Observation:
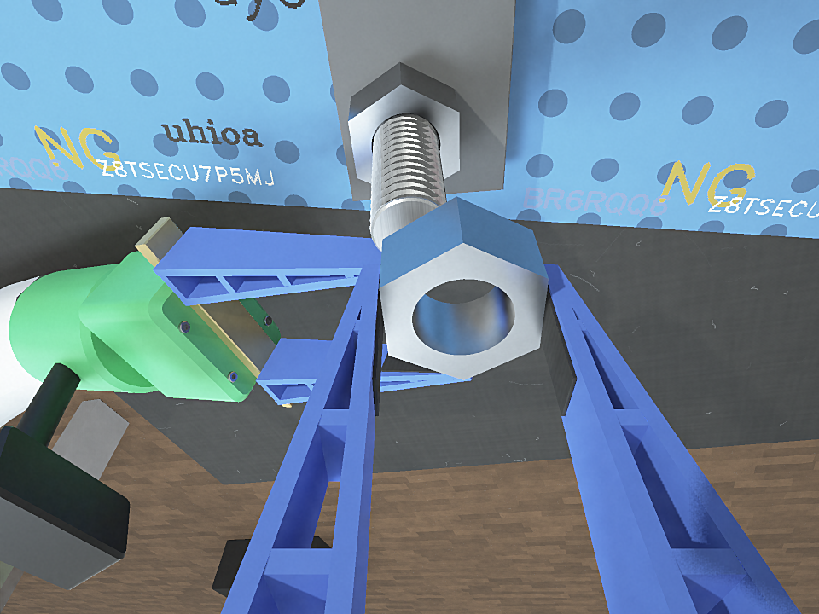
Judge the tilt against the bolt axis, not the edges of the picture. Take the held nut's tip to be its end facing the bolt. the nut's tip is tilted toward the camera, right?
no
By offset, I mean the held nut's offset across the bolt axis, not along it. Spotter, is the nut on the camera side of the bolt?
No
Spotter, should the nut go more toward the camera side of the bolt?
Yes
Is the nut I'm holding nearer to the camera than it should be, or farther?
It's farther than it should be.
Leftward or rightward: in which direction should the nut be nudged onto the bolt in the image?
Leftward
